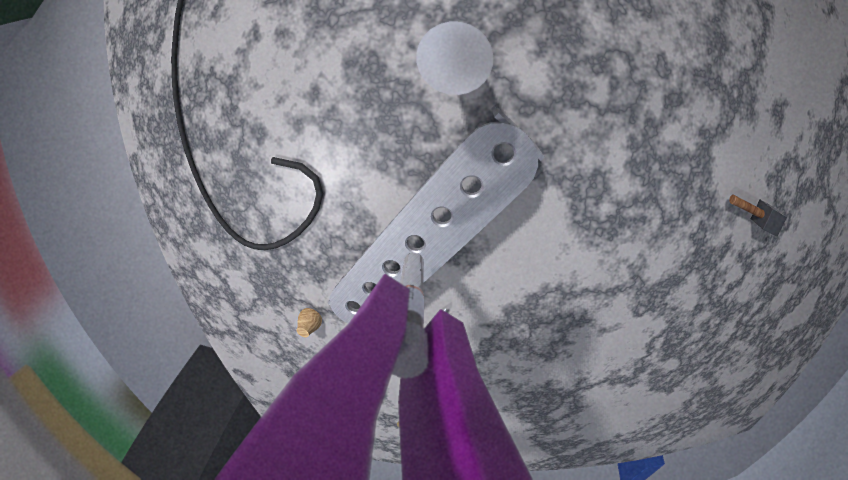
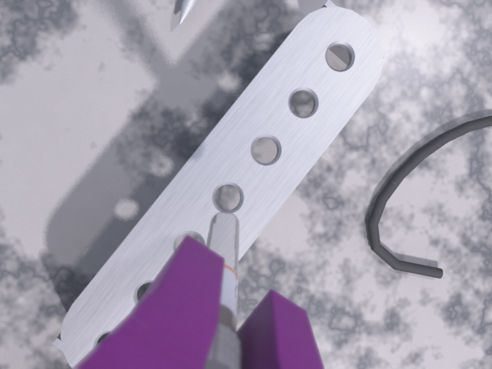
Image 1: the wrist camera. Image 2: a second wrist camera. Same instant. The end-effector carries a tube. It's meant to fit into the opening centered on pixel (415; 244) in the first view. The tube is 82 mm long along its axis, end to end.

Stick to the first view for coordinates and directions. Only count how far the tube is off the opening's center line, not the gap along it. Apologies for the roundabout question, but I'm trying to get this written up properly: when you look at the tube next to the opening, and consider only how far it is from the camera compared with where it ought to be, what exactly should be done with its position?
Move it farther from the camera
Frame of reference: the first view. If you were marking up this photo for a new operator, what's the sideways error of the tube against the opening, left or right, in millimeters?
Right, 2 mm
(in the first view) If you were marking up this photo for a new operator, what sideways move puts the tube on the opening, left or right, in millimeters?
Left, 2 mm
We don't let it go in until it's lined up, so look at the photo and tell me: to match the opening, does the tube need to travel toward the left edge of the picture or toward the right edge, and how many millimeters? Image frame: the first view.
Toward the left edge, 2 mm
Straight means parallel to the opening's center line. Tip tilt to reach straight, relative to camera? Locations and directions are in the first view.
16° toward the camera.
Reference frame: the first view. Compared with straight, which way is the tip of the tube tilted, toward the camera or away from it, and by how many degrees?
Away from the camera, 16°
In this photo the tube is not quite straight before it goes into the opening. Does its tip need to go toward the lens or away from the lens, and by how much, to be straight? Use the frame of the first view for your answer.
Toward the lens, 16°
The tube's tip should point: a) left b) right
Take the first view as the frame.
b
